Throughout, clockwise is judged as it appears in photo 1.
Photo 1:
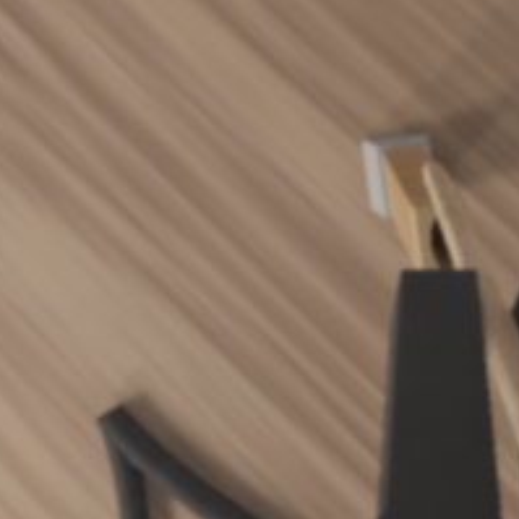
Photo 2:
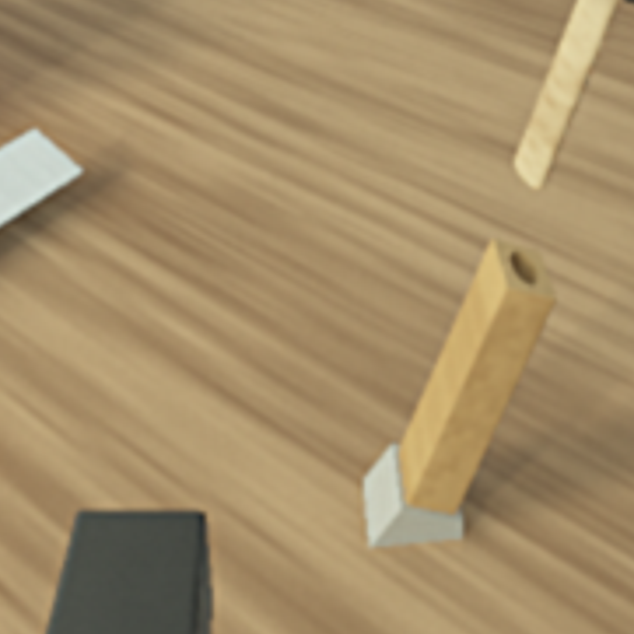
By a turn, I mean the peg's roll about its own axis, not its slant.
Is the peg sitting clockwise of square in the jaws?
No
